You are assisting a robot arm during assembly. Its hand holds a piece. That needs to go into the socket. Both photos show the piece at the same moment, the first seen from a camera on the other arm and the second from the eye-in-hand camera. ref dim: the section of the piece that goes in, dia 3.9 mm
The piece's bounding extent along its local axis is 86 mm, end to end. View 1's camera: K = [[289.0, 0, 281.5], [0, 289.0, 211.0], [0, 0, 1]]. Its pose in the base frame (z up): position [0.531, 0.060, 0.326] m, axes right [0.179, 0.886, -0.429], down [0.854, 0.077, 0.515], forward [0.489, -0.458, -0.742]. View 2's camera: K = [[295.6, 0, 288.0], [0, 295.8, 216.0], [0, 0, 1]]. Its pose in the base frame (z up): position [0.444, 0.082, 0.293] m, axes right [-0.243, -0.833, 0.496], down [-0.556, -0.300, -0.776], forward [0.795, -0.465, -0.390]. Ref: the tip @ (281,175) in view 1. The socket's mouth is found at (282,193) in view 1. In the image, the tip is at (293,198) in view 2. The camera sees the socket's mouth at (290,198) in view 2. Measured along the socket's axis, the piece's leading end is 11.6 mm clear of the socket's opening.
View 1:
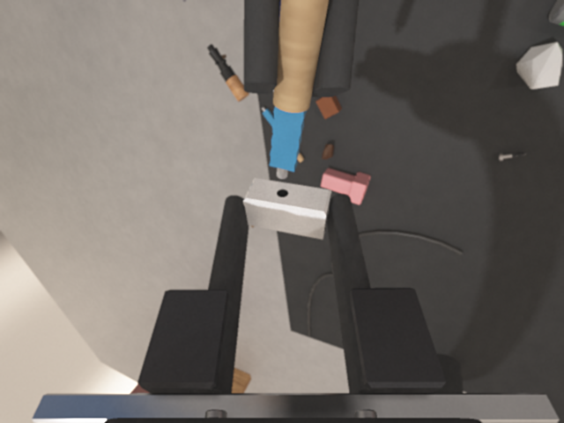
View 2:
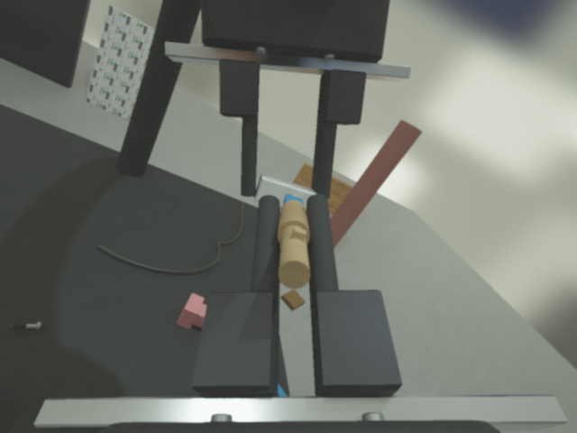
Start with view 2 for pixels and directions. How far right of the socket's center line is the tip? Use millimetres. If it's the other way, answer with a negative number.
0.1

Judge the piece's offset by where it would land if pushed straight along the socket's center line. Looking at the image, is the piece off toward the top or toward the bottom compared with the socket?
It's off toward the top of the image.

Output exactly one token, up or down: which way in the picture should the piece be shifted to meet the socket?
down

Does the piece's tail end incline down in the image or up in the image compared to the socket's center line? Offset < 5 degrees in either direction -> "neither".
neither

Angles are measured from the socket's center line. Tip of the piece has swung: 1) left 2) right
2

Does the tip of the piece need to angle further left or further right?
Further left

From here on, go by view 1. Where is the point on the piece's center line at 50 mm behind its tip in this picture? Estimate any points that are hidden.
(303,13)

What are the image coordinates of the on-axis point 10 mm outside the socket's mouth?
(281,174)

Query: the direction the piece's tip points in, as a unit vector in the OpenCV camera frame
[-0.10, 0.67, 0.73]

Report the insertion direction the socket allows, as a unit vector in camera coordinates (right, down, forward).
[0.03, 0.66, 0.75]

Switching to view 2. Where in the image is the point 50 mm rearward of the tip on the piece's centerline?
(293,228)

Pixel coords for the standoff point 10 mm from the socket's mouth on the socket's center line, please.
(292,202)

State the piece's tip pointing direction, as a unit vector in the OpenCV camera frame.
[0.01, -0.27, 0.96]

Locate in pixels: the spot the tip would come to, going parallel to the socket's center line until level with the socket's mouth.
(290,194)

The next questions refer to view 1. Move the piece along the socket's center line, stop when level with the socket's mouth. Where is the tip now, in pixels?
(282,197)
